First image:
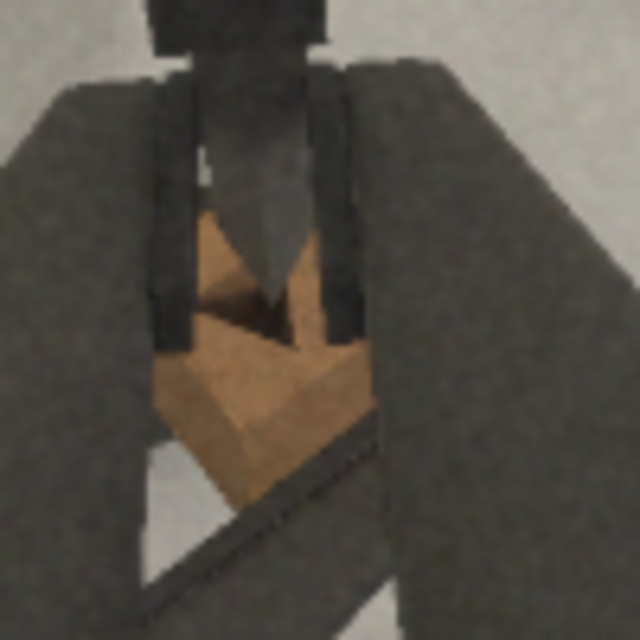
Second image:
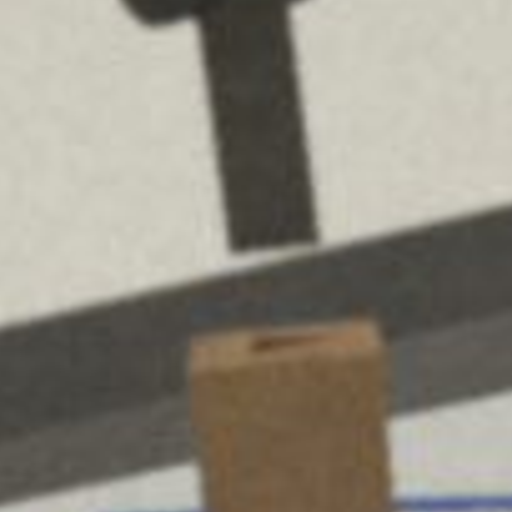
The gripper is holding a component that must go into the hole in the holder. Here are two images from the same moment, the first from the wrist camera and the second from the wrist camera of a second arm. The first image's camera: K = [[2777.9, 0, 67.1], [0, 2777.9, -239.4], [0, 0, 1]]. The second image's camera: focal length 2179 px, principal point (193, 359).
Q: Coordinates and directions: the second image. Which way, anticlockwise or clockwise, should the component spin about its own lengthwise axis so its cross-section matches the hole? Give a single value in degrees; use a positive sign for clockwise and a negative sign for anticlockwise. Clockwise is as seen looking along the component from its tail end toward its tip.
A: -34

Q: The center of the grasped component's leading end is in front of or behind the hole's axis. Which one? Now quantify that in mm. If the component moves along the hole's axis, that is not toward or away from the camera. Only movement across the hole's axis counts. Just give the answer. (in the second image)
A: Behind, 2 mm

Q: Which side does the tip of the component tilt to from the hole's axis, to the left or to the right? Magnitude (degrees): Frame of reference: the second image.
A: Right, 2°

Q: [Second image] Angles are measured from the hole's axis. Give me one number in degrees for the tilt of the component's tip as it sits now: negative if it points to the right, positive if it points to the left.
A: -2°
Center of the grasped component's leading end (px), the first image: (269, 249)
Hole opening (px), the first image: (253, 297)
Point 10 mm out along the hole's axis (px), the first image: (248, 248)
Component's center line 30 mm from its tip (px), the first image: (246, 63)
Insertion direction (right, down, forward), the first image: [0.09, 0.51, 0.86]
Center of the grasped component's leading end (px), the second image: (277, 247)
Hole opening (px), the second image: (283, 341)
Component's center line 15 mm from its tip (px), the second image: (251, 59)
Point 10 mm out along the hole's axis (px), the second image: (271, 217)
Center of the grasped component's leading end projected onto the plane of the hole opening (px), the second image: (286, 337)
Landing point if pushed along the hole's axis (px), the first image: (272, 285)

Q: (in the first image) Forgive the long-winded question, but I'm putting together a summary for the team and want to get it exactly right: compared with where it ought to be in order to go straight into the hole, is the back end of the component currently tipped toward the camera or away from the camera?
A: Away

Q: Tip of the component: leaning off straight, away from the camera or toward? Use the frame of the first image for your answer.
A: Toward
